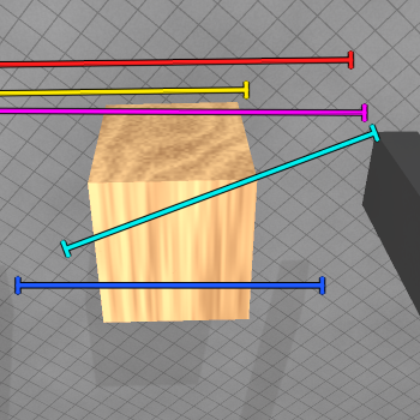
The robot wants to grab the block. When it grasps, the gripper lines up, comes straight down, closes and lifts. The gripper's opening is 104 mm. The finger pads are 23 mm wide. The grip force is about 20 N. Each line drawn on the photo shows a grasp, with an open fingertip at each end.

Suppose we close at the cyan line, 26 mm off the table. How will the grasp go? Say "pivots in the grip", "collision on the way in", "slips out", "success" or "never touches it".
success
